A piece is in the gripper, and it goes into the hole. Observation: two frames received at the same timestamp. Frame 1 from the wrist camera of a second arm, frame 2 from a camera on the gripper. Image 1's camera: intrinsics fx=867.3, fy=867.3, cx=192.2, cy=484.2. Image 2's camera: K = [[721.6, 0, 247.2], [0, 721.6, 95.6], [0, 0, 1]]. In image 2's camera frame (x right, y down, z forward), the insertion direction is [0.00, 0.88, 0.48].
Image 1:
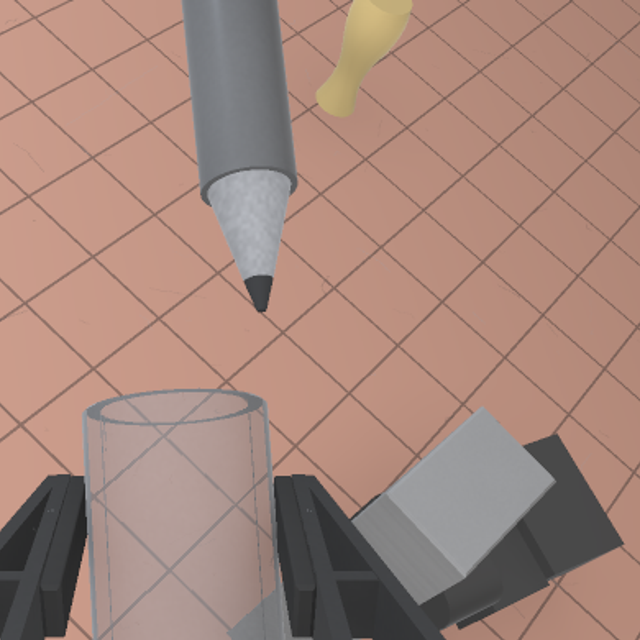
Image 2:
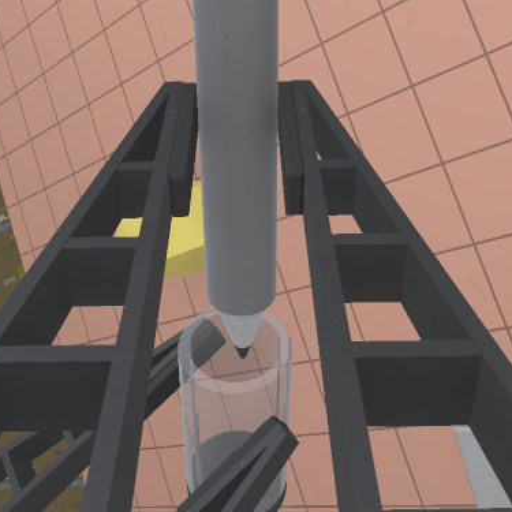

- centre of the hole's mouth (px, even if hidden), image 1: (174, 408)
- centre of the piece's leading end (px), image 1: (261, 310)
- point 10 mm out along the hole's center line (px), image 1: (170, 337)
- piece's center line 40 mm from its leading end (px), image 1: (232, 30)
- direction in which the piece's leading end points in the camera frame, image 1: [0.09, 0.99, -0.11]
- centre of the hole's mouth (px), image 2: (234, 344)
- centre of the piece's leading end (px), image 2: (242, 356)
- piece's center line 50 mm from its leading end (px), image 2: (238, 138)
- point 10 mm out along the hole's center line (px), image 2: (234, 311)
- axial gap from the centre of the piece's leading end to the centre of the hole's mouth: 11 mm
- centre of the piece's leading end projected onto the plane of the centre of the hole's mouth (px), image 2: (243, 394)
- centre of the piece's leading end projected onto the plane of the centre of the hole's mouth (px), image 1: (267, 395)

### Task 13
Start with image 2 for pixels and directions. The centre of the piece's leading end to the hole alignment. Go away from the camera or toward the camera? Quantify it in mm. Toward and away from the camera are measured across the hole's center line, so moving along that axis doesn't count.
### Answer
away, 13 mm

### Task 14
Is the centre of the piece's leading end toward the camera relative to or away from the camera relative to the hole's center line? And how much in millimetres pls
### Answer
toward, 13 mm

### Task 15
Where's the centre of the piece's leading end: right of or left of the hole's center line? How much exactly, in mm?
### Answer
right, 2 mm

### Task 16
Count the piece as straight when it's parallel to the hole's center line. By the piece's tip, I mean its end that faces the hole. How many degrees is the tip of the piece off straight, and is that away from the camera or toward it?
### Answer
2°, toward the camera

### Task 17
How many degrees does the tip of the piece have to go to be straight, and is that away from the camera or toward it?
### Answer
2°, away from the camera

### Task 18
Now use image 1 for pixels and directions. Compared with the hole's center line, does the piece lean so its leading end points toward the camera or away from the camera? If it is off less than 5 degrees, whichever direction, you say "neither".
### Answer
neither

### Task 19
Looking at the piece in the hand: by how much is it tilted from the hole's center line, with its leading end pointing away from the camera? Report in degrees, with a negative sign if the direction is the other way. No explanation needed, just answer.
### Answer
0

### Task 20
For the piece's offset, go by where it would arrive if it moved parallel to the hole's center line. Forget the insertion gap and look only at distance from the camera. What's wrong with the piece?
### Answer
Too close to the camera.

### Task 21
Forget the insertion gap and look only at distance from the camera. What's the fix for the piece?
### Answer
Move it away from the camera.
